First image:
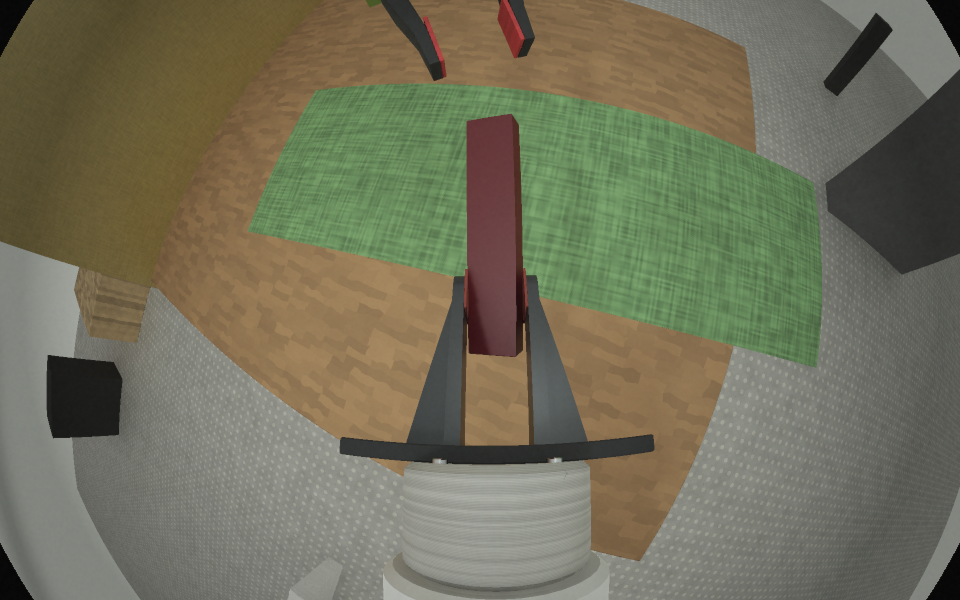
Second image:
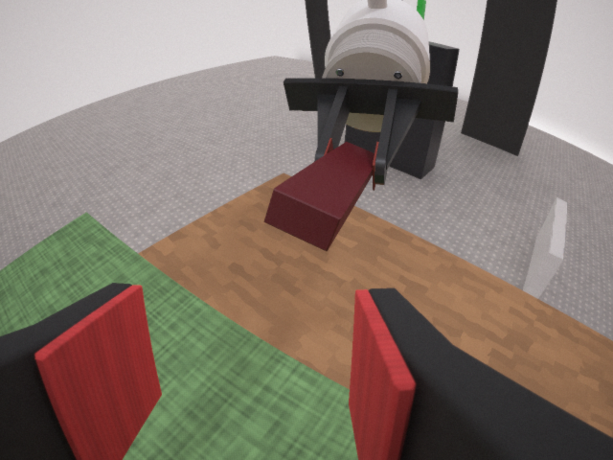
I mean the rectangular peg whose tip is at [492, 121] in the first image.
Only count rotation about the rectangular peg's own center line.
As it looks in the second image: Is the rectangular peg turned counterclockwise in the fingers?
No
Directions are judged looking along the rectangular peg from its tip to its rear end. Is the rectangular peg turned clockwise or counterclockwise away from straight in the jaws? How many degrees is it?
18° clockwise
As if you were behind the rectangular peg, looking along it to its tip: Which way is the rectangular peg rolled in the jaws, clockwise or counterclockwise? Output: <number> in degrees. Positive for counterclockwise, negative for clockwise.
18
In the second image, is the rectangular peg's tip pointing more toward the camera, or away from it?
Toward
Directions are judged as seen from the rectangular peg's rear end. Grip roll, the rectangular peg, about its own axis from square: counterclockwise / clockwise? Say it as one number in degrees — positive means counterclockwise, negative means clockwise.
18
